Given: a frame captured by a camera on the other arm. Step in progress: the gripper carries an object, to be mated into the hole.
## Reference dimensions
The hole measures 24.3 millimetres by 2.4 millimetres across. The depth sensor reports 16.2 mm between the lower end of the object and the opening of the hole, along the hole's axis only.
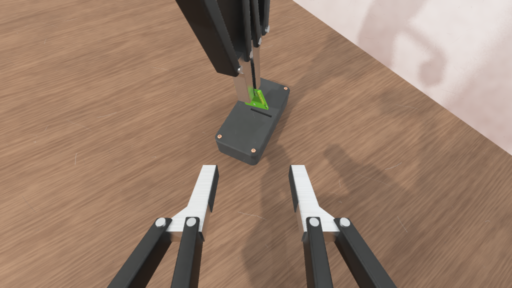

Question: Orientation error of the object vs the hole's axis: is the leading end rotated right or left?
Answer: Right
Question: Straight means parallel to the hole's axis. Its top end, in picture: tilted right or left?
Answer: left
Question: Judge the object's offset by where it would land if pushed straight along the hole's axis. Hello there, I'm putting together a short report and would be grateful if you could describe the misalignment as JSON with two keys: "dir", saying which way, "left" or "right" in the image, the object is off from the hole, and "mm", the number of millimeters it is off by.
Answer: {"dir": "left", "mm": 4.4}
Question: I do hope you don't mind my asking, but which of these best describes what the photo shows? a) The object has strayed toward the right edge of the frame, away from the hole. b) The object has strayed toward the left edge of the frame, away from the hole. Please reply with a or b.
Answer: b
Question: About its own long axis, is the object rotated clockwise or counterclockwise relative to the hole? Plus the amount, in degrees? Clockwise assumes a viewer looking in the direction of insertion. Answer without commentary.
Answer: 1° counterclockwise
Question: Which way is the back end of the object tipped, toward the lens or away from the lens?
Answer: Toward the lens
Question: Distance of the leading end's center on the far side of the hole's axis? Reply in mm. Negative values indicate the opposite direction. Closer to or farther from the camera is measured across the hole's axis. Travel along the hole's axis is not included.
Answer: -4.7
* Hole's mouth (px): [261, 112]
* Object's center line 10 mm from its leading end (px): [254, 101]
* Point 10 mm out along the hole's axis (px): [261, 106]
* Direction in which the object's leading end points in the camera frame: [0.25, 0.28, 0.93]
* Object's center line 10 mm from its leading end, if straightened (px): [257, 99]
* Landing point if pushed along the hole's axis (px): [256, 116]
